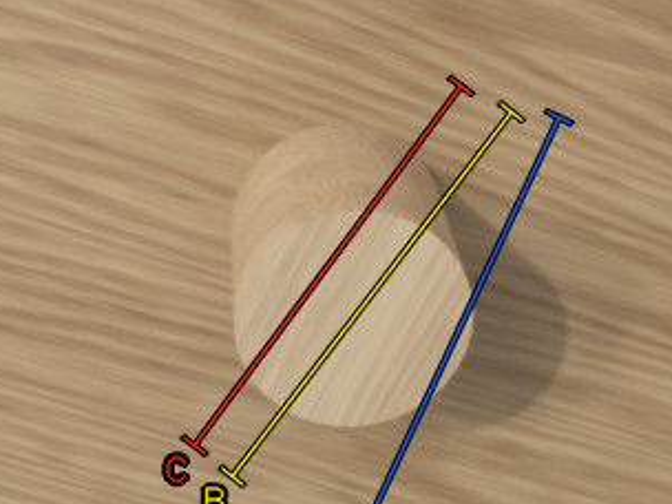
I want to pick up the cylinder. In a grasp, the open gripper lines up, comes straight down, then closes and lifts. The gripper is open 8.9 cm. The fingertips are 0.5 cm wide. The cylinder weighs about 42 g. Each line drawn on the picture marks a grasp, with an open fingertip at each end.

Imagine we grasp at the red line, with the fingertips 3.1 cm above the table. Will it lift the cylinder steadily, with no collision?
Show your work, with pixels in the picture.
Open fingertips: (194, 445) and (461, 86)
Way in: clear.
The fingers overlap it by 1.5 cm from their tips.
Width at the pads: 4.2 cm
Once gripped, the pads press on it about 10° from head-on.
Weight: about 42 g
Center of mass: (344, 271), 0.6 cm horizontally from the middle of where it's gripped
The pads can hold that.
Answer: Yes.
